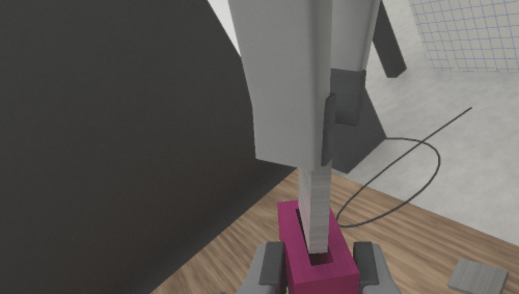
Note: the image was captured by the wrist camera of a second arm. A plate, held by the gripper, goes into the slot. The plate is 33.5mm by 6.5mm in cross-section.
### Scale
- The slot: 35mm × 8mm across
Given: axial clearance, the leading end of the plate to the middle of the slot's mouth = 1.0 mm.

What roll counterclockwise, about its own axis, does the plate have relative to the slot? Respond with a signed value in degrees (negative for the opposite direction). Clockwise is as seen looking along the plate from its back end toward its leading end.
-3
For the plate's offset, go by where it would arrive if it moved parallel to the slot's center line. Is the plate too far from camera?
Yes
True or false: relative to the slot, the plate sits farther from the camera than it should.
True
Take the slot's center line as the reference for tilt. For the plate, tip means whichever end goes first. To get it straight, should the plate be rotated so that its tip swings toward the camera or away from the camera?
Away from the camera
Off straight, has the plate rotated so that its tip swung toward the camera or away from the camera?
Toward the camera
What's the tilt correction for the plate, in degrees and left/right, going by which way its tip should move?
3° right
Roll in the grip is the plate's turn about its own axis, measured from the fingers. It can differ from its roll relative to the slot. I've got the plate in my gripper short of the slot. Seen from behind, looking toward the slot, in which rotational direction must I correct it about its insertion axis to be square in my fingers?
Clockwise
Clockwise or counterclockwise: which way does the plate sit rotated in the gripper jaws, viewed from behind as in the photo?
Counterclockwise
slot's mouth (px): (312, 232)
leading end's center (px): (311, 226)
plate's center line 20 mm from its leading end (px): (312, 179)
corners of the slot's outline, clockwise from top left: (295, 208), (313, 206), (334, 262), (311, 266)
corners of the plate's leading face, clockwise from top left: (298, 204), (313, 203), (327, 252), (308, 254)
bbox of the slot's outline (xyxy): [295, 206, 334, 266]
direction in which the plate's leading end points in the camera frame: [-0.04, 0.94, 0.34]
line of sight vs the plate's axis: 57°
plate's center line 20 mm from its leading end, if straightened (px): (310, 180)
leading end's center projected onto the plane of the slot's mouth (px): (311, 228)
